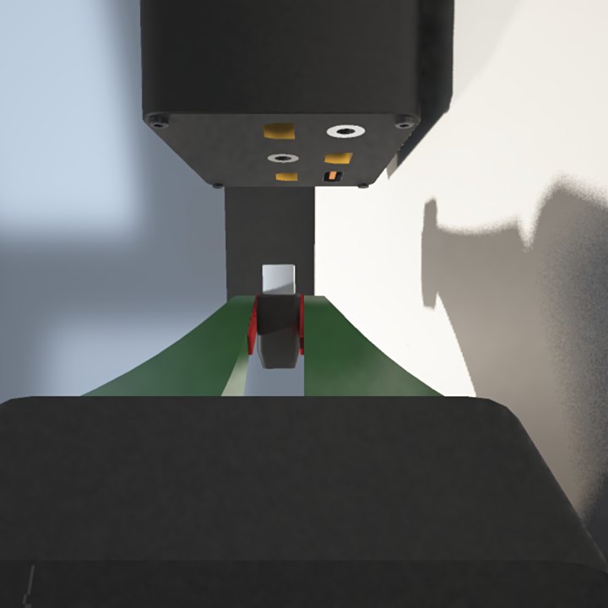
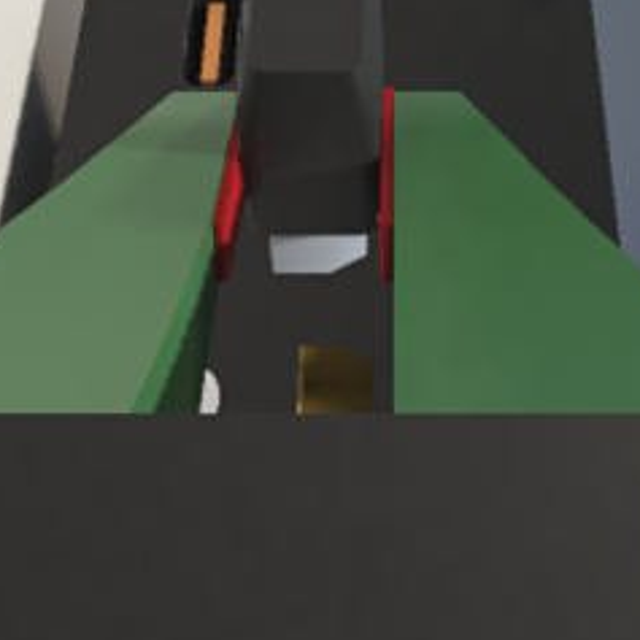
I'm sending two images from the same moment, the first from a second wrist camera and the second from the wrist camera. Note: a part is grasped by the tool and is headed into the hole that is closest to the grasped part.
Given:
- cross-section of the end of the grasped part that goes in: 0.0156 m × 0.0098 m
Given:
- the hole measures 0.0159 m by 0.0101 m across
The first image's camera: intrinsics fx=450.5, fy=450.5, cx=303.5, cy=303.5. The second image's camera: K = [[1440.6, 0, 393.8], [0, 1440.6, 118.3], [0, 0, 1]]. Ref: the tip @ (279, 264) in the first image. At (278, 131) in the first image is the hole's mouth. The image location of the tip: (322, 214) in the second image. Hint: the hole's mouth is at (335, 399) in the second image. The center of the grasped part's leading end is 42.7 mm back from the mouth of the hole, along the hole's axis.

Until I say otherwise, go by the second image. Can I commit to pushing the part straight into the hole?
Yes. It's lined up and straight, so slide it straight in.
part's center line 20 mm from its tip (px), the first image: (279, 325)
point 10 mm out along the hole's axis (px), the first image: (278, 163)
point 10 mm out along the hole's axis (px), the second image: (333, 361)
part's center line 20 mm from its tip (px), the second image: (313, 98)
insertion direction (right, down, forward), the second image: [0.00, 0.63, 0.78]
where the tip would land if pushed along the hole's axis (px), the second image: (334, 399)
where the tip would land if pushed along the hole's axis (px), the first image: (278, 131)
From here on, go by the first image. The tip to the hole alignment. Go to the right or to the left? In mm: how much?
0 mm
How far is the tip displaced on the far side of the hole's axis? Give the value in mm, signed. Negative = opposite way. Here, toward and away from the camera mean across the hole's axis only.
0
